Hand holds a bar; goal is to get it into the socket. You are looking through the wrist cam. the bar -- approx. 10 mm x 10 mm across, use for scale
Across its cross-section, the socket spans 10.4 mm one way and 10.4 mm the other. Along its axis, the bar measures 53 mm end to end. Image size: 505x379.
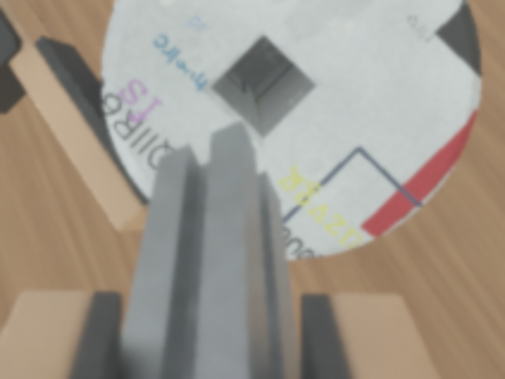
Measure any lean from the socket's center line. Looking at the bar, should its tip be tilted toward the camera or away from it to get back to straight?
toward

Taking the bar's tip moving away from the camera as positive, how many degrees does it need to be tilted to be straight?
-2°

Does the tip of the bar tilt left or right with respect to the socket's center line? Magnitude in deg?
3° right

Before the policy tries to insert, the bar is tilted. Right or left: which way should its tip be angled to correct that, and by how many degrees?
Left, 3 degrees

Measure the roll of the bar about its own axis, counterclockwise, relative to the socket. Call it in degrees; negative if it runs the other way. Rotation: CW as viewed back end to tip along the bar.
-20

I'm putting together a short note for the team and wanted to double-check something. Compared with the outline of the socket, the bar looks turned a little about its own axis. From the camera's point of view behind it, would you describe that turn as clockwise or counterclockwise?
Clockwise

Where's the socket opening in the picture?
[264, 89]

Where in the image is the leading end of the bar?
[219, 178]

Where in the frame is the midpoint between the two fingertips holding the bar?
[210, 358]

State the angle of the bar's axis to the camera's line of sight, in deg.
24

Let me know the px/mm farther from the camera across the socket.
7.2

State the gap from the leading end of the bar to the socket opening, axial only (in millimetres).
22.5

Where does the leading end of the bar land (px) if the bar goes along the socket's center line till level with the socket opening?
[211, 104]
